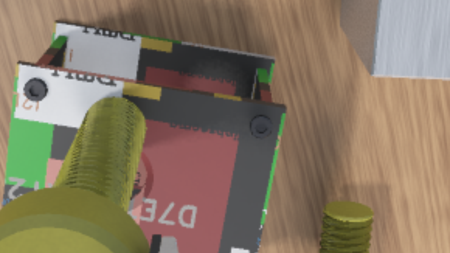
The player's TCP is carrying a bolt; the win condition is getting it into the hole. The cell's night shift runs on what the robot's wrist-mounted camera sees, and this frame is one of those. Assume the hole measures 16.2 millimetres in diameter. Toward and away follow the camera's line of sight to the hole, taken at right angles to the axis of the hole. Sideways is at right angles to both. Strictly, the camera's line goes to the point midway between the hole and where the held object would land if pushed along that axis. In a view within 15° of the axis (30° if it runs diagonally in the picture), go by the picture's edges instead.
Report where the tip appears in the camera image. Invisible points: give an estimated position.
[114, 125]

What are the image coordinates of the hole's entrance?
[113, 176]

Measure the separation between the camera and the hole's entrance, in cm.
25.2 cm

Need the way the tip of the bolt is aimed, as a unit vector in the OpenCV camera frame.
[0.00, -0.37, 0.93]

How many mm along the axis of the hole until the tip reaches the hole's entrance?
1.8 mm

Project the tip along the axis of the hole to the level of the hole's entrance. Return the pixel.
[115, 123]

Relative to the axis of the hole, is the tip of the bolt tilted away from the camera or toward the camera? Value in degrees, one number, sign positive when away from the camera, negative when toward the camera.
-1

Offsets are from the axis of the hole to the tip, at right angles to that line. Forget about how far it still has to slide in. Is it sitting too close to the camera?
Yes

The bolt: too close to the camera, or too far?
Too close

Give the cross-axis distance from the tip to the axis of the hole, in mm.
14.0
